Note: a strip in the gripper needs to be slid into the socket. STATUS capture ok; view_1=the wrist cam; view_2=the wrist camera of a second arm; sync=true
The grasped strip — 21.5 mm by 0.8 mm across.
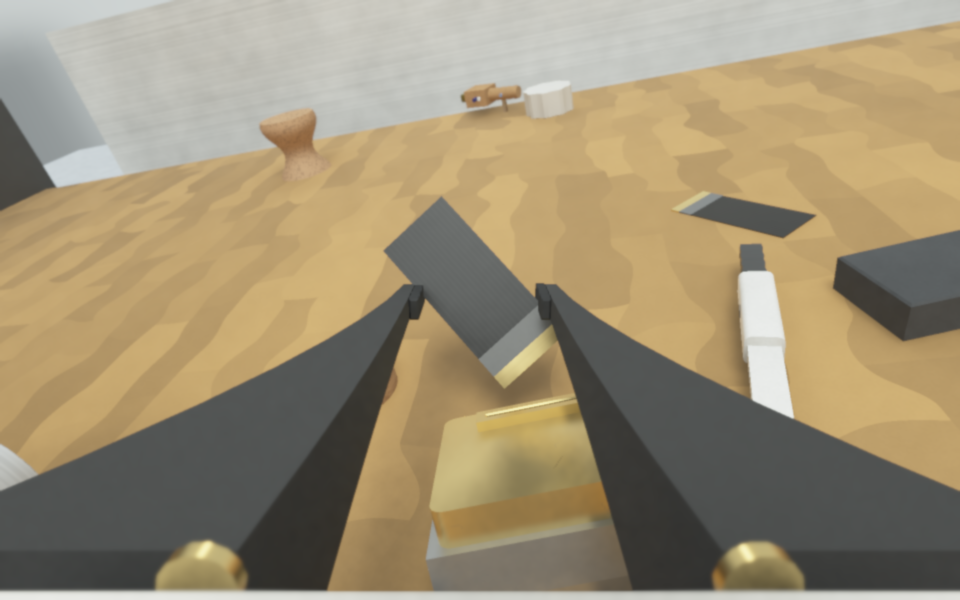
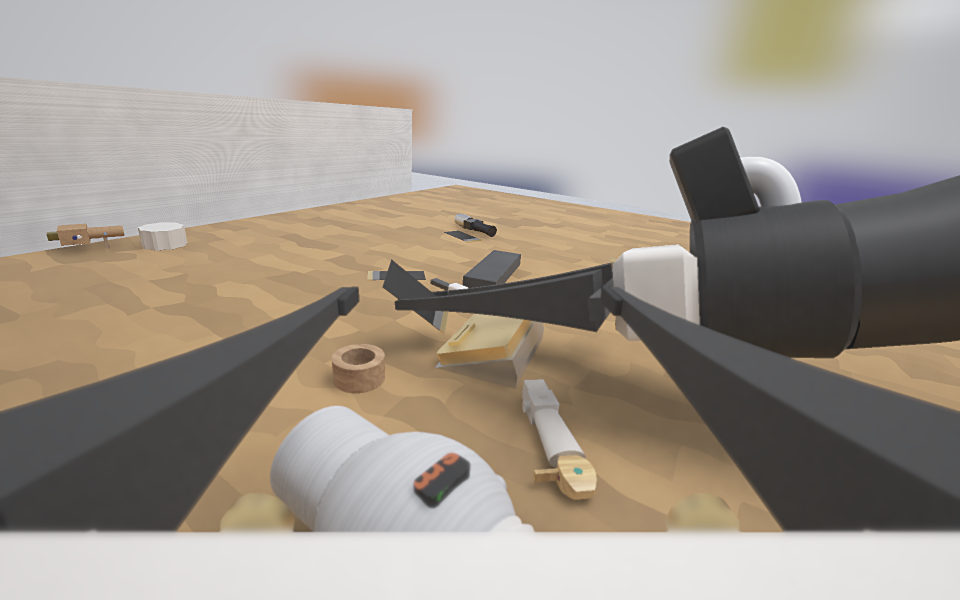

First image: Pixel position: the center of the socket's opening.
(531, 406)
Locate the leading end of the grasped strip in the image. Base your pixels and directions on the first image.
(535, 360)
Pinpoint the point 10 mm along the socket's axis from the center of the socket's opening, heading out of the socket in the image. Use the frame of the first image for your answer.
(523, 367)
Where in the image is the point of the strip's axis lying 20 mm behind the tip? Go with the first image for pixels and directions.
(483, 302)
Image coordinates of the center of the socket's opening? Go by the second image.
(461, 332)
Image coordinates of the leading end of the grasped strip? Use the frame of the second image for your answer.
(446, 319)
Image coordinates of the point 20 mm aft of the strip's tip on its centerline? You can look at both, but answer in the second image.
(423, 301)
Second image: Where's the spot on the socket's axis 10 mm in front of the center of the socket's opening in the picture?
(457, 317)
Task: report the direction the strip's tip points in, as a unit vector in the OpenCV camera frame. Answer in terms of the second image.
[0.63, 0.55, 0.54]
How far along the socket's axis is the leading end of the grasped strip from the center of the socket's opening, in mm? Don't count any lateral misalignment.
8.2 mm
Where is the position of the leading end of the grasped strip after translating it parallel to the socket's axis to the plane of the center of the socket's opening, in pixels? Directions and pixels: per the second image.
(450, 331)
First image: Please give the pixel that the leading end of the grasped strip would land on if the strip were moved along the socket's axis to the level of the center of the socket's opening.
(541, 390)
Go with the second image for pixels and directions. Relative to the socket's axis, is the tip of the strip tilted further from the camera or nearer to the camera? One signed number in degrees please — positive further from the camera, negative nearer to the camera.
21
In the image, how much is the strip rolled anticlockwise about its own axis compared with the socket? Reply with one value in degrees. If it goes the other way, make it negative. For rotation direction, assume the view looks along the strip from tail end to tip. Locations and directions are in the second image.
0
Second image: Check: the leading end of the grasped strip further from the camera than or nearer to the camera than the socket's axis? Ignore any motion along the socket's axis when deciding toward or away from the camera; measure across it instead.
further
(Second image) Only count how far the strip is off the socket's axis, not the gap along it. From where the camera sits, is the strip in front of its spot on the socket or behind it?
behind
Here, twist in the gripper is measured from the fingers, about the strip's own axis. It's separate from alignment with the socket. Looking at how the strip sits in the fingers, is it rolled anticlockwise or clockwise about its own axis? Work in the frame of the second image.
clockwise
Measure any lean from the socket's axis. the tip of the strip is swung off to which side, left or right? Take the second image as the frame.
right
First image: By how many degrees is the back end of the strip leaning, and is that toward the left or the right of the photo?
31°, toward the left.
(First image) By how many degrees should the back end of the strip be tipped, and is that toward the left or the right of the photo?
31°, toward the right.
